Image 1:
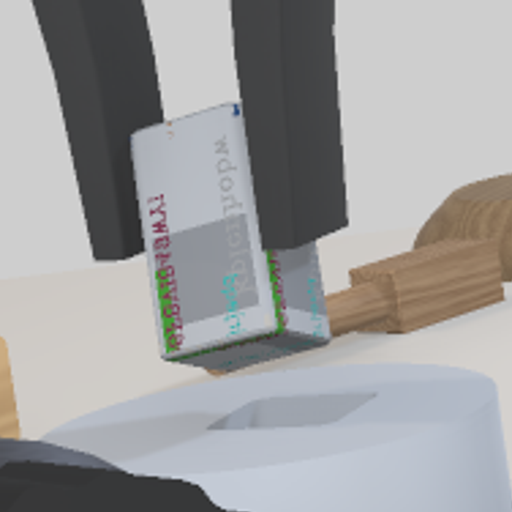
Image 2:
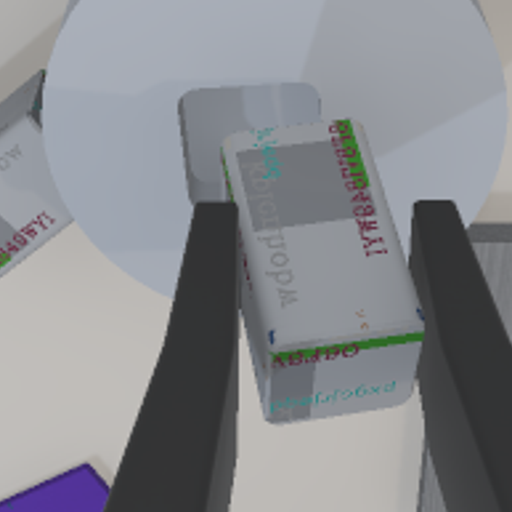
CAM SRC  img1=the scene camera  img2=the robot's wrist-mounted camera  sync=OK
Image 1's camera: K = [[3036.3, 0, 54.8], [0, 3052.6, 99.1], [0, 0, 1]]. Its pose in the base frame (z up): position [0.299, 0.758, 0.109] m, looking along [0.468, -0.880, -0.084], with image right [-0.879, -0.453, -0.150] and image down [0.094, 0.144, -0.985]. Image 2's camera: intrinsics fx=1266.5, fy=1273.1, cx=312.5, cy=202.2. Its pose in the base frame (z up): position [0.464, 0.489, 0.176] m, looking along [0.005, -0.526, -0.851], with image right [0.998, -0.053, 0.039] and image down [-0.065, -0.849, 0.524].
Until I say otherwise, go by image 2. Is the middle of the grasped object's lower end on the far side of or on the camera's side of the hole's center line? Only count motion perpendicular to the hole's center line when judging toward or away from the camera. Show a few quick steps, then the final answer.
Image 2: tip at (289, 171), hole at (253, 148)
Image 1: tip at (246, 351), hole at (292, 411)
Let g be the gap along the axis, d the offset away from image 2's camera, and s the offset to the right in image 2
s ≈ 4.6 mm
In image 2 it looks 2.7 mm out along the axis: 0.49 g + 0.87 d - 0.02 s = 2.7
In image 1 it looks 8.2 mm out along the axis: 0.98 g + 0.17 d + 0.09 s = 8.2
Solving: g = 8.2 mm, d = -1.4 mm
So: camera's side
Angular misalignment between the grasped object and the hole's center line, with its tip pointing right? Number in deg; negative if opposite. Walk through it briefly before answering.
Tip at (289, 171)
20 mm back along its center line: (324, 302)
If it were straight, that would be at (293, 263)
The difference has a component of 31.0 px right
At about 8.96 px/mm, that's 31.0 / 8.96 = 3.5 mm
Its rear end leans asin(3.5 / 20) = 10° that way, so its tip points left
So: -10
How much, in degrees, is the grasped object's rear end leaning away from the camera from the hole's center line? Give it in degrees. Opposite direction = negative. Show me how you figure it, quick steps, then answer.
If it were straight, the grasped object would be seen about 30° from end-on
It's seen about 50° from end-on
Its rear end leans 50 - 30 = 20° away from the camera, so its tip points towards the camera
So: 20
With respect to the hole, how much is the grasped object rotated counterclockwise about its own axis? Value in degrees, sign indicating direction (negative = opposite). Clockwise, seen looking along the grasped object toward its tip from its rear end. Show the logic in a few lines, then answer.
Across its tip, its midline runs from (224, 179) to (354, 163)
Matched to the hole, that would run from (224, 182) to (354, 160)
So it's rolled about 4° clockwise
So: -4
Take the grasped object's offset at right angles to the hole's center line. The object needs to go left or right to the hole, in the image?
Left
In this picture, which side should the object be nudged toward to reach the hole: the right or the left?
It should be nudged toward the left.
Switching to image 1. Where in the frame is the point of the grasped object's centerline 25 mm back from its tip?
(218, 163)
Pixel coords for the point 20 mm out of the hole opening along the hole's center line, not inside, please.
(269, 256)
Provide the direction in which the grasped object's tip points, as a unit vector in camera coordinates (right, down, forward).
[0.13, 0.95, -0.28]
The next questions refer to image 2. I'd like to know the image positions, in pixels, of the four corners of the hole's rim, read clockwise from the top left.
(175, 90), (319, 80), (326, 203), (190, 212)
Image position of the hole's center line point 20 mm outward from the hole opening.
(252, 233)
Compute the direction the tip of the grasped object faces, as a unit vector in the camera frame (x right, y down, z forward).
[-0.21, -0.76, 0.62]
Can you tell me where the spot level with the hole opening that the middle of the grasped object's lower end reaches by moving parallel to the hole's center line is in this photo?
(288, 139)
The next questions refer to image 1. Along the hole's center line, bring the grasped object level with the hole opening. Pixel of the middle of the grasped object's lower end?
(256, 414)
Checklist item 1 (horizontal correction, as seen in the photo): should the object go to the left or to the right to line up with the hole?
Right
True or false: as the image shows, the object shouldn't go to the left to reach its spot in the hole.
True
